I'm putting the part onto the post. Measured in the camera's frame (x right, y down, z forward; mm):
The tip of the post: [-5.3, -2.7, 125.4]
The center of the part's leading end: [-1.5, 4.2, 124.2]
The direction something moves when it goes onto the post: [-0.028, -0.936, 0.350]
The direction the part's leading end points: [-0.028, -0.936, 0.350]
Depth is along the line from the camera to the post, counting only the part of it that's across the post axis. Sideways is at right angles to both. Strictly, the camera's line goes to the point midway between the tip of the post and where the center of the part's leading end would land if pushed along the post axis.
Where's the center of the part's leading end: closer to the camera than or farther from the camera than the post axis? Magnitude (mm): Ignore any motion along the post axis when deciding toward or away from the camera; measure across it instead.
farther, 1 mm
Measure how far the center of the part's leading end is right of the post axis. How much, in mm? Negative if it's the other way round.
4
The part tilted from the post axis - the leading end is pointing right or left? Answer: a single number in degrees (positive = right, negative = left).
0
